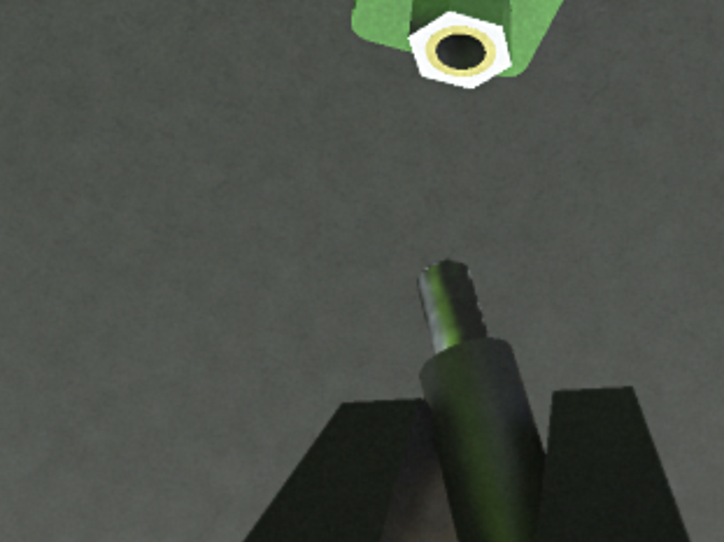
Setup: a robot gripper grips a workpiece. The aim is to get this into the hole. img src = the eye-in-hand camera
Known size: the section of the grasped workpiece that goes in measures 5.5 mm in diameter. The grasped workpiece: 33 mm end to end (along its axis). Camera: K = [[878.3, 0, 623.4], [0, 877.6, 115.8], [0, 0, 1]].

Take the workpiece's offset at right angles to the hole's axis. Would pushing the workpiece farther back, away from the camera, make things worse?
Yes
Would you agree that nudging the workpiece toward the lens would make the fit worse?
No
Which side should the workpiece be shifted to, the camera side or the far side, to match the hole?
The camera side, 2.3 mm.
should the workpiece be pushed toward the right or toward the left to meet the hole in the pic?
toward the right
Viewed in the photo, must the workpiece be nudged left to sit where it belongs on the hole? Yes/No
No
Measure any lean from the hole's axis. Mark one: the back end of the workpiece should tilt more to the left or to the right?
left
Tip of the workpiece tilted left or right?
Left
